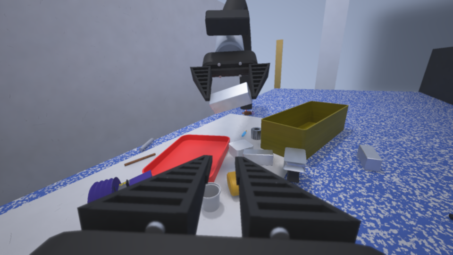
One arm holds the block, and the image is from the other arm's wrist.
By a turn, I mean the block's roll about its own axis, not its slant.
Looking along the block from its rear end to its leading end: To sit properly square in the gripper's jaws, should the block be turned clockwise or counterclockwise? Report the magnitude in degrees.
19 degrees counterclockwise
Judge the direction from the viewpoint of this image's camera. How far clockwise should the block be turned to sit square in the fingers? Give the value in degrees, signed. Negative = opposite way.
19
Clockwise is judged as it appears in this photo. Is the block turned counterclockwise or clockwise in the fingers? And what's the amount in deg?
19 degrees counterclockwise
